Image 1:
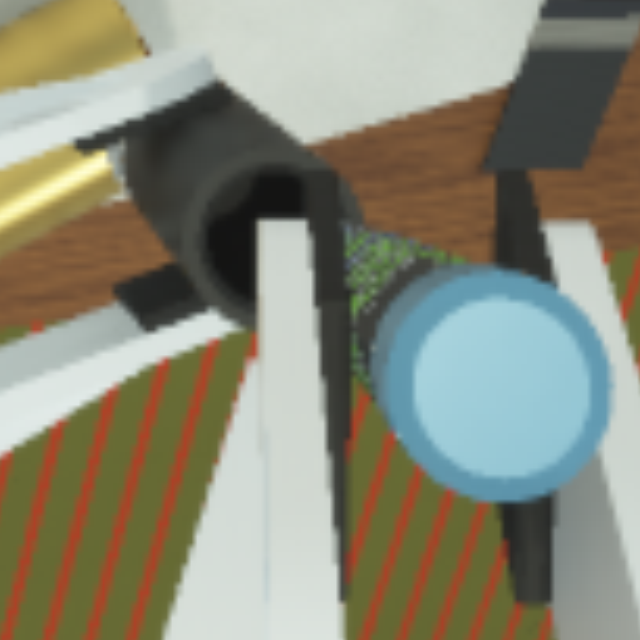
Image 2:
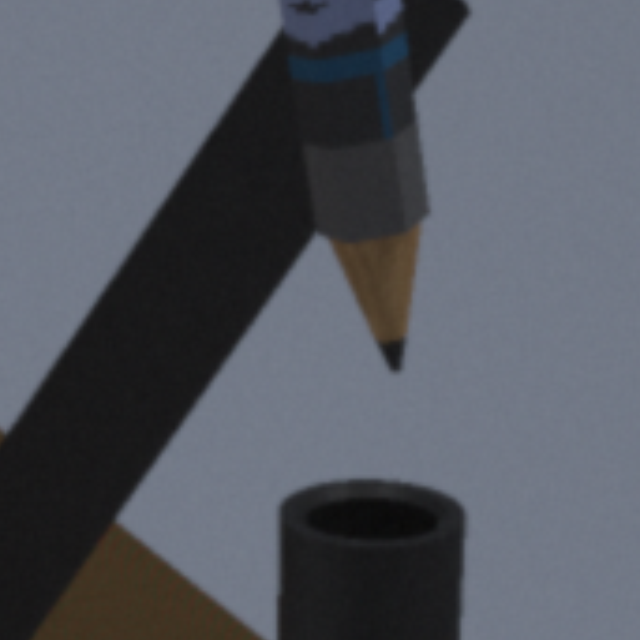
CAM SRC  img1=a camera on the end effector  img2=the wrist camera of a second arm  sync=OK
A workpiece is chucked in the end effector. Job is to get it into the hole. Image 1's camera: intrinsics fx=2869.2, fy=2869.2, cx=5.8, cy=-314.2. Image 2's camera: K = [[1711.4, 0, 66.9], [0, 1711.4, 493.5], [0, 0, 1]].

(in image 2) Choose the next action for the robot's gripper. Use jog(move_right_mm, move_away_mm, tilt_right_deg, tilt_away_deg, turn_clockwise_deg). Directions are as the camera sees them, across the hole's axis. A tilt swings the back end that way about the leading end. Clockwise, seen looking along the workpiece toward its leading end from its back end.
jog(-1.6, -3.5, 10, 5, 0)
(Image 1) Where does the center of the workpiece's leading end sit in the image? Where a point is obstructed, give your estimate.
(346, 272)
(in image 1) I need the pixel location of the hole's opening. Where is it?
(274, 239)
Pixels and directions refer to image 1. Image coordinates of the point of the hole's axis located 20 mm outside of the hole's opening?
(318, 285)
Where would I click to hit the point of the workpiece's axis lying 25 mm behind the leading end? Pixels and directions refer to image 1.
(365, 286)
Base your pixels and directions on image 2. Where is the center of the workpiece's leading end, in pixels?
(395, 370)
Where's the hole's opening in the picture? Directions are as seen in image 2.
(371, 511)
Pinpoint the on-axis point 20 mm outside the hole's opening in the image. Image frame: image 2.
(377, 269)
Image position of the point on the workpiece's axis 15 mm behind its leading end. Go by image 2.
(368, 191)
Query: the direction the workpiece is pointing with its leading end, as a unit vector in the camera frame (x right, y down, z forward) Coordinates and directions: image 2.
[0.22, 0.89, 0.40]
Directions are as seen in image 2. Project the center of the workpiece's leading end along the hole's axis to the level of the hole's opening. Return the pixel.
(391, 496)
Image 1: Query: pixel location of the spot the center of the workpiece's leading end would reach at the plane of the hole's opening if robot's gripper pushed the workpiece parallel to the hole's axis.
(321, 248)
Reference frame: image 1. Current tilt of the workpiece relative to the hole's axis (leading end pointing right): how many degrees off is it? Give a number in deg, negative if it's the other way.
7.5
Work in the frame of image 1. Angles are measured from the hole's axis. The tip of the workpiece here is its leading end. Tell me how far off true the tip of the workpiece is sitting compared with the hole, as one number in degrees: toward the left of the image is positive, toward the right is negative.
-7.5°
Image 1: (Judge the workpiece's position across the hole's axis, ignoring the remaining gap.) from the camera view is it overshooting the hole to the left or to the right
to the right
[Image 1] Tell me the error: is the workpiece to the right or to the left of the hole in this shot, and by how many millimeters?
To the right, 3.8 millimeters
